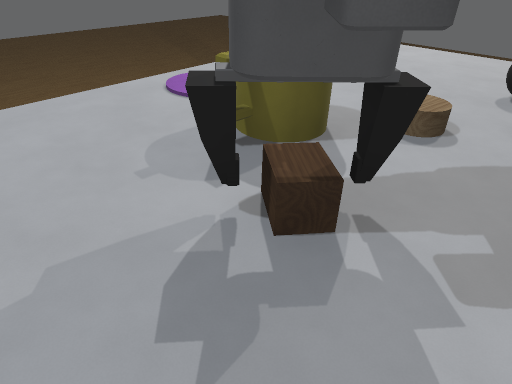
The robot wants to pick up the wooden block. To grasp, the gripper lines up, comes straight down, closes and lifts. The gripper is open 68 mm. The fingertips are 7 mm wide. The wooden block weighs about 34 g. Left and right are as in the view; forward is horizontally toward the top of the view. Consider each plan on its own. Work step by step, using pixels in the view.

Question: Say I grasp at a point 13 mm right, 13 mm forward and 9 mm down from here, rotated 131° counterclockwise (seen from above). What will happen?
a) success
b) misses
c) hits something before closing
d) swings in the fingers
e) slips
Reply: Open fingertips: [273, 164] and [360, 203]
Their height above the table: 9 mm
Way in: clear.
The fingers overlap it by 25 mm from their tips.
They meet a corner or a slope.
That's too steep for friction to hold.
Answer: e

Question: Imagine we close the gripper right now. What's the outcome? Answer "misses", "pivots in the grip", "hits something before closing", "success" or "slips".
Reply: Open fingertips: [239, 181] and [351, 179]
Their height above the table: 17 mm
Way in: clear.
The fingers overlap it by 16 mm from their tips.
Width at the pads: 35 mm
Once gripped, the pads press on it head-on.
Weight: about 34 g
Center of mass: [297, 186], 6 mm horizontally from the middle of where it's gripped
The pads can hold that.
Answer: success

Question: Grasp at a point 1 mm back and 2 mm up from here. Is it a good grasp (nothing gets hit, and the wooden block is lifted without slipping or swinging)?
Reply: Open fingertips: [239, 180] and [352, 178]
Their height above the table: 19 mm
Way in: clear.
The fingers overlap it by 15 mm from their tips.
Width at the pads: 35 mm
Once gripped, the pads press on it head-on.
Weight: about 34 g
Center of mass: [297, 186], 4 mm horizontally from the middle of where it's gripped
The pads can hold that.
Answer: Yes.
